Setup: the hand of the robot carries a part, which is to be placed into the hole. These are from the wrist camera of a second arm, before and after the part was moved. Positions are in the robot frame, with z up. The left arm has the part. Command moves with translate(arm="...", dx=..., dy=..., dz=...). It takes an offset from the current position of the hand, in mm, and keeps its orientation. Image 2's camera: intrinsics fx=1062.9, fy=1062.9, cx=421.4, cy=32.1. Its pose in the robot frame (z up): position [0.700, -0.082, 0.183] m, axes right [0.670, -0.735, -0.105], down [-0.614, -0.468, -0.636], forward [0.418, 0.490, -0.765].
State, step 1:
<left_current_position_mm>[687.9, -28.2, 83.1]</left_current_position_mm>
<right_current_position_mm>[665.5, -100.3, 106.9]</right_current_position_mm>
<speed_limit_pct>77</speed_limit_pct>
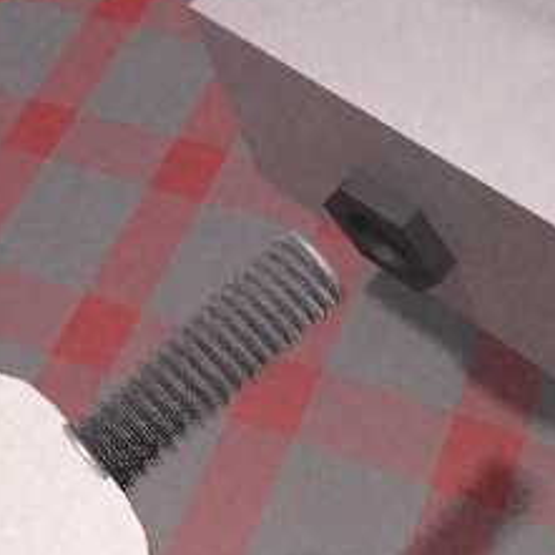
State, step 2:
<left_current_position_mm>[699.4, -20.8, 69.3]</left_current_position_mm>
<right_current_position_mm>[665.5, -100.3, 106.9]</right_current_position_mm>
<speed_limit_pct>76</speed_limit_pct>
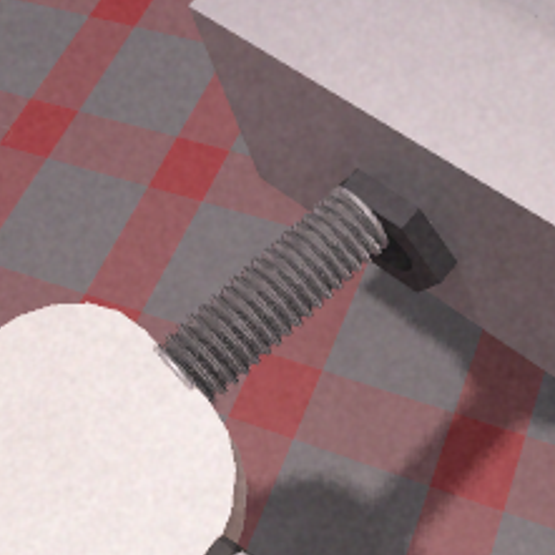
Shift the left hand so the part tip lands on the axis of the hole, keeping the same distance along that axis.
translate(arm="left", dx=0.0, dy=-0.7, dz=-7.6)
